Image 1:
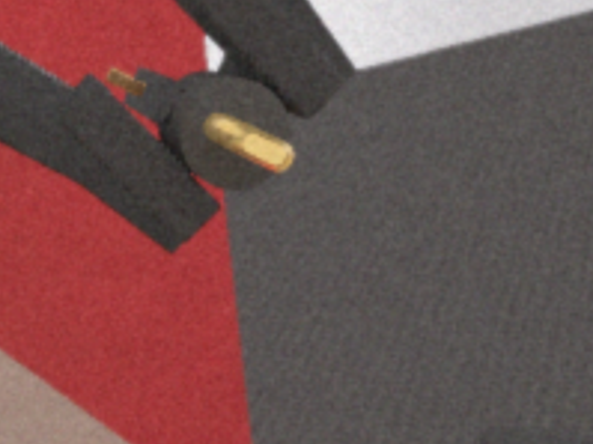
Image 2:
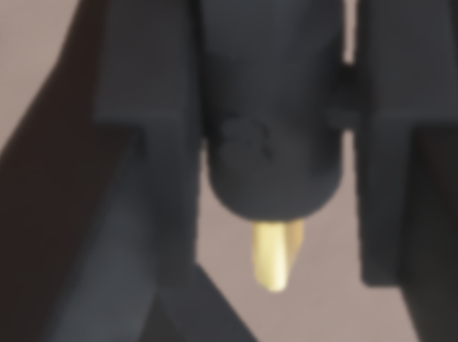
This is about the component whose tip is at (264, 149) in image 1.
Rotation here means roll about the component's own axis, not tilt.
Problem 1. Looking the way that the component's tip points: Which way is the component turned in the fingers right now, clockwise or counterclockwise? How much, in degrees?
20° clockwise
